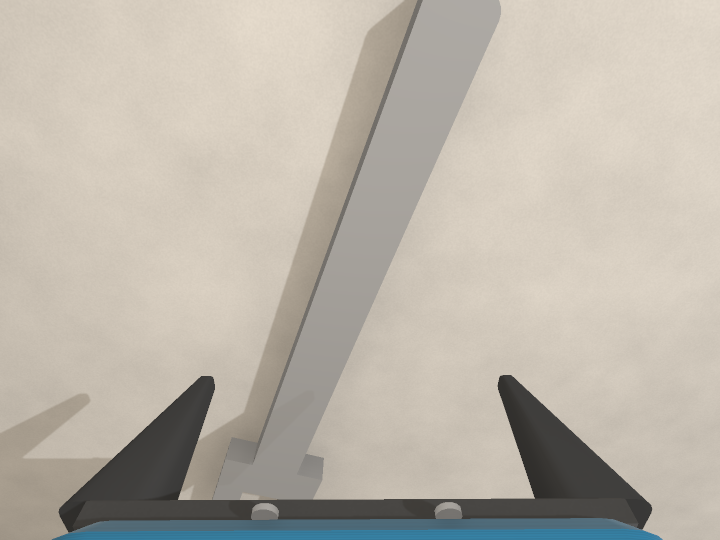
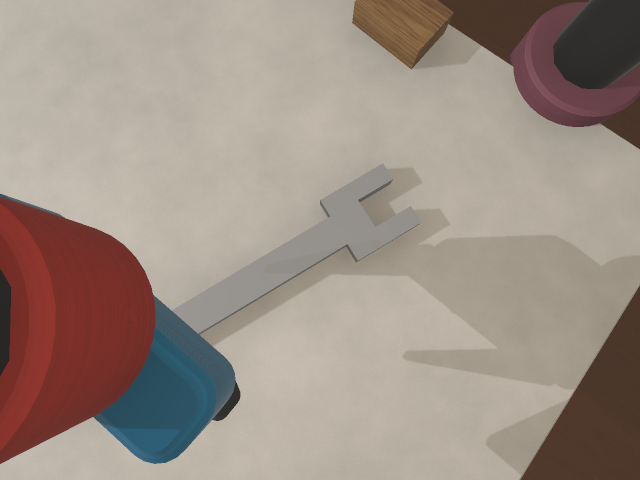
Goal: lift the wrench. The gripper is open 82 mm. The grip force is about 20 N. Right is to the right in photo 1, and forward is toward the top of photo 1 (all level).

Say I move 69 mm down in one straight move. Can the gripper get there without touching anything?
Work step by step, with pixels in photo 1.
Path of the gripper's tip: [356, 381] to [356, 265]
Height above the table: 61 mm to -7 mm
After 63 mm, a finger hits the table at [247, 269].
Answer: No
